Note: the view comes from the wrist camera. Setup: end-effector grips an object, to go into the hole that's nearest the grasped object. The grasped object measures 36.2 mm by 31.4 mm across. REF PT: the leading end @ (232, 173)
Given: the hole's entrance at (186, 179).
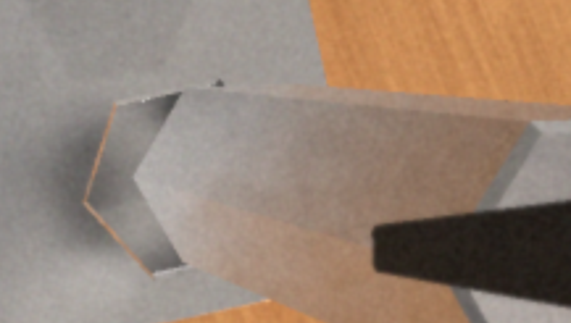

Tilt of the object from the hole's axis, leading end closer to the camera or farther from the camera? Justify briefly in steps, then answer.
Leading end at (232, 173)
50 mm back along its center line: (370, 205)
If it were straight, that would be at (381, 159)
The difference has a component of 12.9 px closer to the camera
At about 6.93 px/mm, that's 12.9 / 6.93 = 1.9 mm
Its tail end leans asin(1.9 / 50) = 2° that way, so its leading end points farther from the camera
=> farther
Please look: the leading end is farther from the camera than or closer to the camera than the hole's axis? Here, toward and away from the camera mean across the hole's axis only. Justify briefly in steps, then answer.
Leading end at (232, 173), hole at (186, 179)
Gap along the axis ≈ 27.8 mm
Pushed straight in, it lands at (172, 178)
Its miss has a component of 14.0 px closer to the camera
Scale that way ≈ 5.05 px/mm
Offset = 14.0 / 5.05 = 2.8 mm
=> closer
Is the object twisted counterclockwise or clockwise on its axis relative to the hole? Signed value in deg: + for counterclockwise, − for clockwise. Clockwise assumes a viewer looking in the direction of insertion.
-10
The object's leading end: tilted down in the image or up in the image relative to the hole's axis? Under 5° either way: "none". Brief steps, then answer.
Leading end at (232, 173)
50 mm back along its center line: (370, 205)
If it were straight, that would be at (381, 159)
The difference has a component of 45.2 px down in the image
At about 6.91 px/mm, that's 45.2 / 6.91 = 6.5 mm
Its tail end leans asin(6.5 / 50) = 7° that way, so its leading end points up in the image
=> up
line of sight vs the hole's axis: 22°
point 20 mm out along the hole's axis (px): (229, 176)
